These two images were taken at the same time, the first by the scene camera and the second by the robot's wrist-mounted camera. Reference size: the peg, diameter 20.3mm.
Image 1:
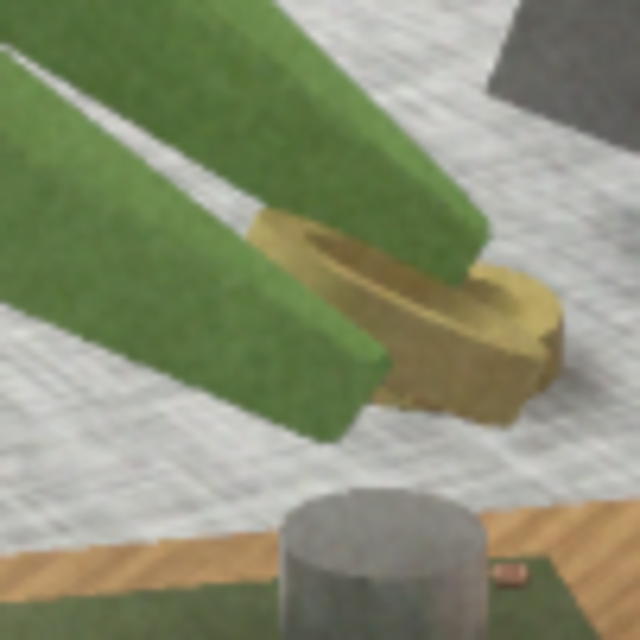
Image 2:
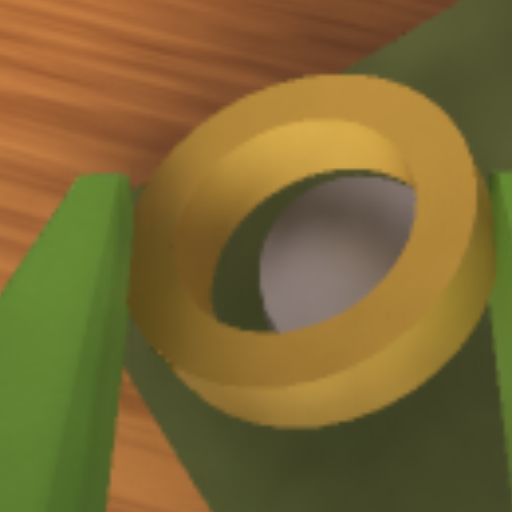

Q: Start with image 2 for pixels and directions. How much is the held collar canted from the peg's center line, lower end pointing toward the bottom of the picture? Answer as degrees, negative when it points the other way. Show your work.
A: Lower end at [324, 268]
10 mm back along its center line: [283, 208]
If it were straight, that would be at [326, 244]
The difference has a component of 40.3 px toward the top of the picture
At about 11.73 px/mm, that's 40.3 / 11.73 = 3.4 mm
Its back end leans asin(3.4 / 10) = 20° that way, so its lower end points toward the bottom of the picture
Answer: 20

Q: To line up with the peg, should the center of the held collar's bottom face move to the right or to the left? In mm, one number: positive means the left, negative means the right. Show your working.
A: Lower end at [324, 268], peg at [362, 272]
Gap along the axis ≈ 16.9 mm
Pushed straight on, it lands at [323, 300]
Its miss has a component of 39.4 px to the left
Scale that way ≈ 10.14 px/mm
Offset = 39.4 / 10.14 = 3.9 mm
Answer: -3.9

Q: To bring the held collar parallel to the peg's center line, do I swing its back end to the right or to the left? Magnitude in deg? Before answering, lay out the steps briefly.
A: Lower end at [324, 268]
10 mm back along its center line: [283, 208]
If it were straight, that would be at [326, 244]
The difference has a component of 42.1 px to the left
At about 12.35 px/mm, that's 42.1 / 12.35 = 3.4 mm
Its back end leans asin(3.4 / 10) = 20° that way, so its lower end points to the right
Answer: 20° right

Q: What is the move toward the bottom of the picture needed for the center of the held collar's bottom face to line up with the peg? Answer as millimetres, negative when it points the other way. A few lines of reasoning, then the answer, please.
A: Lower end at [324, 268], peg at [362, 272]
Gap along the axis ≈ 16.9 mm
Pushed straight on, it lands at [323, 300]
Its miss has a component of 27.3 px toward the bottom of the picture
Scale that way ≈ 9.66 px/mm
Offset = 27.3 / 9.66 = 2.8 mm
Answer: -2.8
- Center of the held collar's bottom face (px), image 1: [367, 354]
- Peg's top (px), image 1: [383, 532]
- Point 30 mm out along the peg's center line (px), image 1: [384, 248]
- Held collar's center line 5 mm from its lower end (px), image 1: [389, 308]
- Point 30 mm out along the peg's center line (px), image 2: [375, 201]
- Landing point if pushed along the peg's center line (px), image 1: [367, 511]

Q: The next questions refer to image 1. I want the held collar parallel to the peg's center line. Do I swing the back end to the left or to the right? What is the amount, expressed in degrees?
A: 25° left
